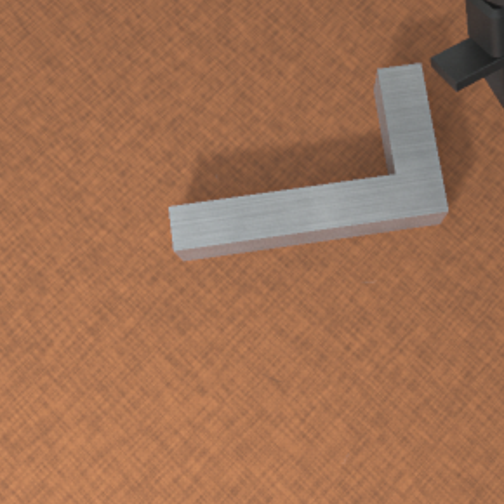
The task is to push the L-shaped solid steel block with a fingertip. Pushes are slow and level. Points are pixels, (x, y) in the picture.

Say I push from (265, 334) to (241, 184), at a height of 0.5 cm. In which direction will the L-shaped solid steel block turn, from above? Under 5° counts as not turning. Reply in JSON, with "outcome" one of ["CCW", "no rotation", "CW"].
{"outcome": "CW"}
